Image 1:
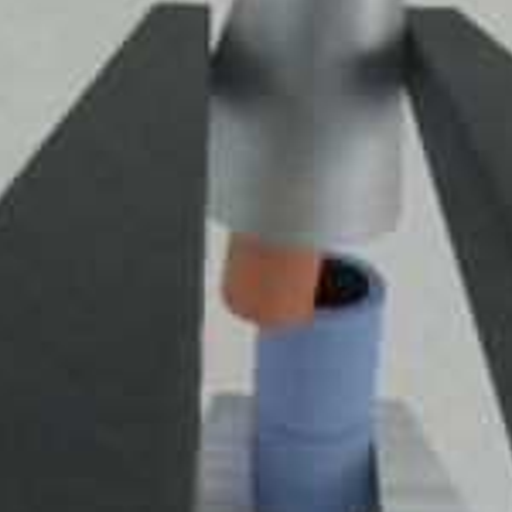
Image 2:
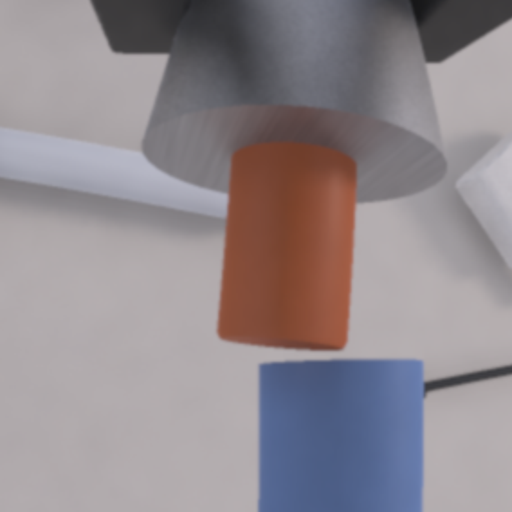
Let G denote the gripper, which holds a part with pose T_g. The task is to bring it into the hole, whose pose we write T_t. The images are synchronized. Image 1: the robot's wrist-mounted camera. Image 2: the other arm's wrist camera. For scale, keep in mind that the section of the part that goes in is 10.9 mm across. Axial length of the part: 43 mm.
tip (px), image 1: (264, 300)
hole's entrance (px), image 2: (340, 363)
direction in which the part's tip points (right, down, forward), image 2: [-0.10, 0.99, -0.07]
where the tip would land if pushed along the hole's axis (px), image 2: (281, 360)
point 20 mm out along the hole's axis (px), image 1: (334, 132)

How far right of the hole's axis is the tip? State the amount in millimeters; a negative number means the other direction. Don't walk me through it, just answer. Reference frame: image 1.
-6.7

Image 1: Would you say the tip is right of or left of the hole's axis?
left
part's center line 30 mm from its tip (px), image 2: (299, 14)

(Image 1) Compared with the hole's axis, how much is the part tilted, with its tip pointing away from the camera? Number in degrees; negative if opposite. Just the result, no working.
0

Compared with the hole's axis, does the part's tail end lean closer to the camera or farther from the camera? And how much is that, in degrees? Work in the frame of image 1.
0°

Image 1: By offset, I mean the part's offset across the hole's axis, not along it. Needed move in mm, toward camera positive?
-7.3 mm
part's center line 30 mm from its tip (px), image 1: (308, 66)
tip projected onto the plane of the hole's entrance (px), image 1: (263, 310)

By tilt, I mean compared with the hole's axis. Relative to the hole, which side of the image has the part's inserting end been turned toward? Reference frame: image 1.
Left

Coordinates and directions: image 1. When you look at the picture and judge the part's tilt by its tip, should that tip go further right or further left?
The tip should go further right.
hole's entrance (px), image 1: (322, 281)
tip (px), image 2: (281, 344)
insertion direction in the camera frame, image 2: [0.00, 1.00, -0.08]

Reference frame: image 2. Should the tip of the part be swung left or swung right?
It should be swung right.

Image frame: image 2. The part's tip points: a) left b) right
a
